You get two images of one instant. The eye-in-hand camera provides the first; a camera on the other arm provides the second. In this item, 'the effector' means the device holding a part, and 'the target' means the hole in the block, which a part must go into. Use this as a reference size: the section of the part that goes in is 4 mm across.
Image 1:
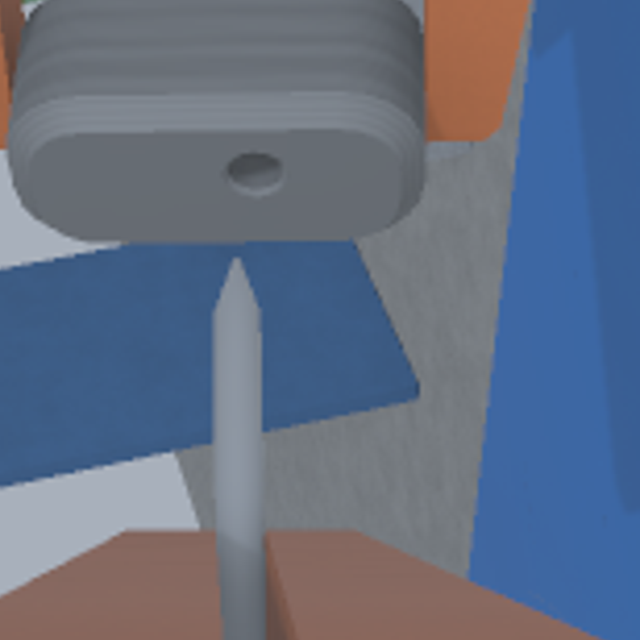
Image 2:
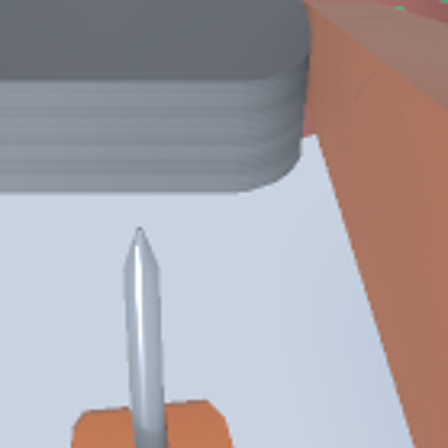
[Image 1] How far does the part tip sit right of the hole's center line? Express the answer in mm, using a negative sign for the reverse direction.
-1.3
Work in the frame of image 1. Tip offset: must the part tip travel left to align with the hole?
no
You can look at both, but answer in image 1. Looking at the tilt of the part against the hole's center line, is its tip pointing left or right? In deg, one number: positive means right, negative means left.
-3
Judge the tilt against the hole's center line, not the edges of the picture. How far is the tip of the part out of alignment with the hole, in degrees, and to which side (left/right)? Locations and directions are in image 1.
3 degrees, left
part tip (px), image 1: [236, 260]
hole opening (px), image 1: [255, 174]
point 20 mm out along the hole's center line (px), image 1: [246, 352]
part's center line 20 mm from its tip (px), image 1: [238, 449]
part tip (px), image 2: [139, 228]
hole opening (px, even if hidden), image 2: [153, 157]
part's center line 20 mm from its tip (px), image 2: [145, 357]
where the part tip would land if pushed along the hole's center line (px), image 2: [141, 157]
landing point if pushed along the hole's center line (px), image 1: [241, 174]
